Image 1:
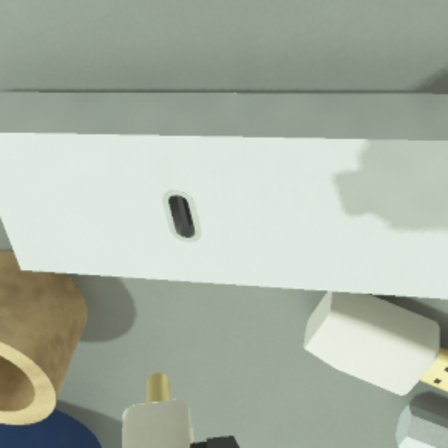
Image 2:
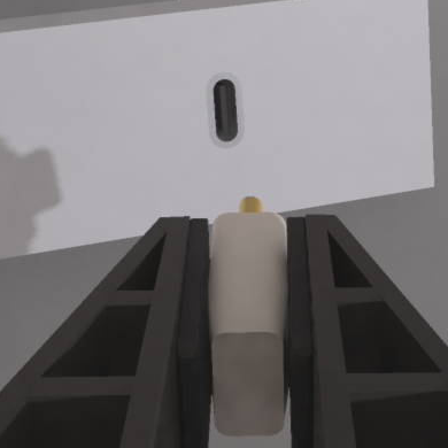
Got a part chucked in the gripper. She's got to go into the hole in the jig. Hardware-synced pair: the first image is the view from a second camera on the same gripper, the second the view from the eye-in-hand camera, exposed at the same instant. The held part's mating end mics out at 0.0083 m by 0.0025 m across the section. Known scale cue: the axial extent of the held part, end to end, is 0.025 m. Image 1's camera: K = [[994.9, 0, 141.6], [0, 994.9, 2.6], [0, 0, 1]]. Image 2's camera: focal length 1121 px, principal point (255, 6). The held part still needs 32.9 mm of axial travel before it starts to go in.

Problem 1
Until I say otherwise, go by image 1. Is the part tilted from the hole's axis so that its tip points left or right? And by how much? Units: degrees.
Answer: Left, 12°
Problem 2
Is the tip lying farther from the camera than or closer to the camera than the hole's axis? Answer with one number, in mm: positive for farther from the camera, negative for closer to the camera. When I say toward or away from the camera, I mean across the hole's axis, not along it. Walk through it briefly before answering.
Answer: Image 1: tip at (162, 398), hole at (182, 216)
Image 2: tip at (251, 228), hole at (225, 110)
Let g be the gap along the axis, d the offset away from image 1's camera, and s the offset to the right in image 1
s ≈ 4.2 mm
In image 1 it looks 20.9 mm out along the axis: 0.75 g + 0.66 d - 0.01 s = 20.9
In image 2 it looks 7.1 mm across the axis (down is positive): -0.87 d + 0.49 s = 7.1
Solving: g = 33.0 mm, d = -5.8 mm
Final answer: -5.8
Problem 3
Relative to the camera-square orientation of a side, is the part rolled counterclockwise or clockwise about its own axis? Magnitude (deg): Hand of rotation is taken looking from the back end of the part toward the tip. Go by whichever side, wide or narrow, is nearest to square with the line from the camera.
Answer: Counterclockwise, 8°
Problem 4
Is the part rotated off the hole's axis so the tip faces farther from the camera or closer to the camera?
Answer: Farther
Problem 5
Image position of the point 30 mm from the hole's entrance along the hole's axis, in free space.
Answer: (128, 392)
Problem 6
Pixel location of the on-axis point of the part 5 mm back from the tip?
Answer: (162, 431)
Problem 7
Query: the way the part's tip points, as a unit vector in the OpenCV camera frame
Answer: [0.00, -0.37, 0.93]
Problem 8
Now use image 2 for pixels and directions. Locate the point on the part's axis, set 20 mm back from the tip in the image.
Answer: (249, 348)
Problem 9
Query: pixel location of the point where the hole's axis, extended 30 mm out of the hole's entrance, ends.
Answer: (293, 177)
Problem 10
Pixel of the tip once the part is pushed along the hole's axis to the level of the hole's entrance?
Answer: (184, 143)
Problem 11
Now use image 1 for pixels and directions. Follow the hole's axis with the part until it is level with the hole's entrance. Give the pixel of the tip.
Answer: (216, 199)
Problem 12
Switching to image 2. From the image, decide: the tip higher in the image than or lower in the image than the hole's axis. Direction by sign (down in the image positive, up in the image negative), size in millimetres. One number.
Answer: 4.2
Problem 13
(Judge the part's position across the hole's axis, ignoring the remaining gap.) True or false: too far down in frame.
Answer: True
